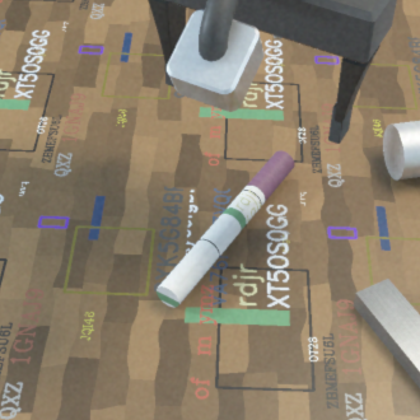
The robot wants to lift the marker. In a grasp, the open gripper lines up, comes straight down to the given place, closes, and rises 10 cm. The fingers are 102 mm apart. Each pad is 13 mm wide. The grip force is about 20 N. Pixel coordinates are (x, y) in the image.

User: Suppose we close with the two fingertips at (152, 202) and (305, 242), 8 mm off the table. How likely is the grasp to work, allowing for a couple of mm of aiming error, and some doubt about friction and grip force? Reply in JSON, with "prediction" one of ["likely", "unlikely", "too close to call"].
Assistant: {"prediction": "too close to call"}
